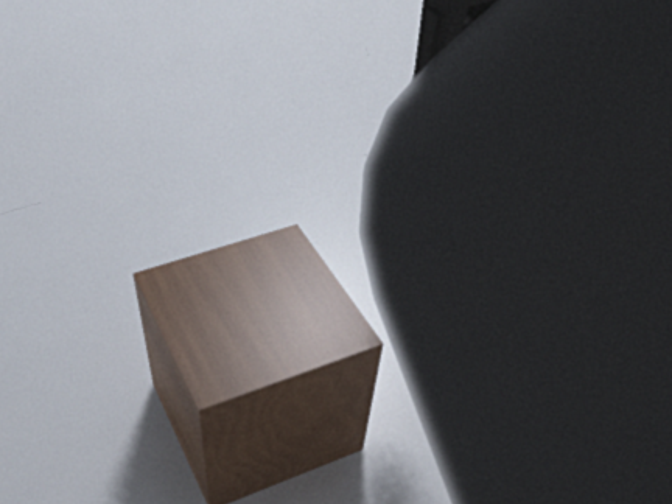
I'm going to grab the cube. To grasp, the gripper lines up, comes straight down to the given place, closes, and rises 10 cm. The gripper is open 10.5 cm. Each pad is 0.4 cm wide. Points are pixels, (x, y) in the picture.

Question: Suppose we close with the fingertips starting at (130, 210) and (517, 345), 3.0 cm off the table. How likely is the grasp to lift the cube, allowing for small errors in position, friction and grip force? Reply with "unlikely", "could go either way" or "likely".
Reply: unlikely
